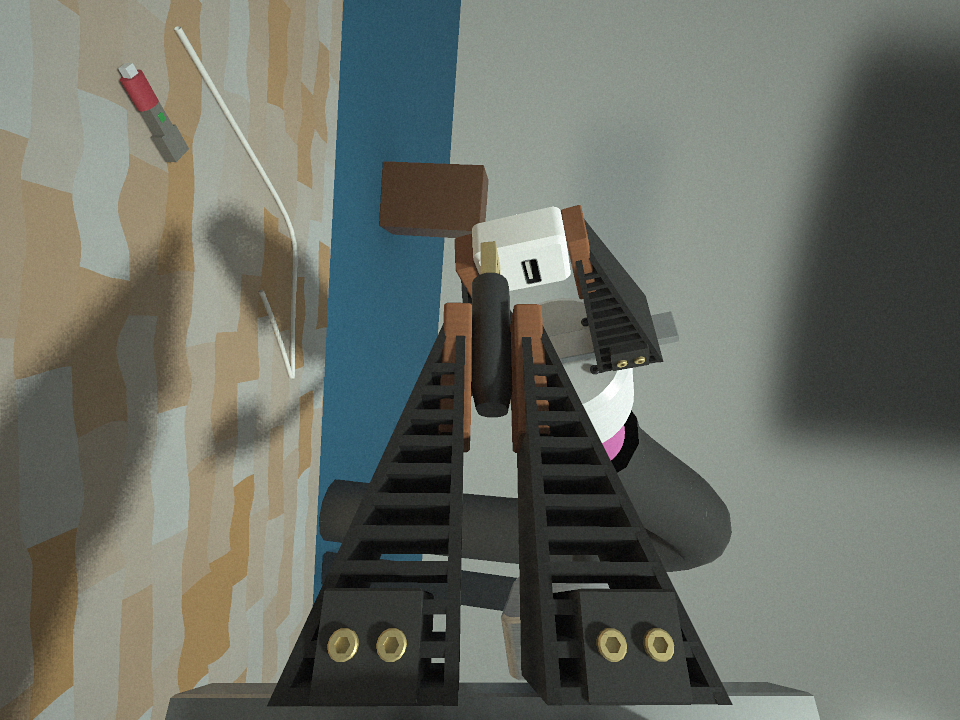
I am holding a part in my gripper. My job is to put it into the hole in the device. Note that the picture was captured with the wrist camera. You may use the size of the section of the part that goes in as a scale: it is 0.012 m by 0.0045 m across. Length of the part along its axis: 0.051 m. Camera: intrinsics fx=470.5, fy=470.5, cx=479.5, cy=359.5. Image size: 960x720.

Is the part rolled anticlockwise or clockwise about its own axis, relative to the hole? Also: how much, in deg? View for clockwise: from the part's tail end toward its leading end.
5° clockwise
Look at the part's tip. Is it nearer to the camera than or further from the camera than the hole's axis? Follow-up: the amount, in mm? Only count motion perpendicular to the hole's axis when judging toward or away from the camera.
27 mm nearer
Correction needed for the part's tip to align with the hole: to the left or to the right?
Right
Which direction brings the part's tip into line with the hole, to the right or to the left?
Right
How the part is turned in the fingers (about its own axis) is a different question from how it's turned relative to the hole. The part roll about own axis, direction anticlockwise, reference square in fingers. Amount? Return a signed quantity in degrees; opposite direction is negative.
11
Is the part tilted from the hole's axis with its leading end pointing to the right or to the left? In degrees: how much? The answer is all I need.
3° right
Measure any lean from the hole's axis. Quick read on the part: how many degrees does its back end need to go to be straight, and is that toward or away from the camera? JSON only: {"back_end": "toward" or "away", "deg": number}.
{"back_end": "toward", "deg": 4}
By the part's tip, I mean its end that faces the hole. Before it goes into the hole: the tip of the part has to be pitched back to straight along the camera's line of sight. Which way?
Away from the lens
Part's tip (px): (490, 254)
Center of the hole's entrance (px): (531, 271)
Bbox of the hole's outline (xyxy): [521, 258, 541, 283]
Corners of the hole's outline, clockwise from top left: (521, 261), (536, 258), (541, 281), (527, 283)
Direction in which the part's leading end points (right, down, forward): [0.01, -0.89, 0.45]
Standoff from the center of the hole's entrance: 14 mm
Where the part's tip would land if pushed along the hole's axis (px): (488, 222)
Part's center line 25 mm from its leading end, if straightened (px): (495, 320)
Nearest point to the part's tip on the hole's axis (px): (535, 301)
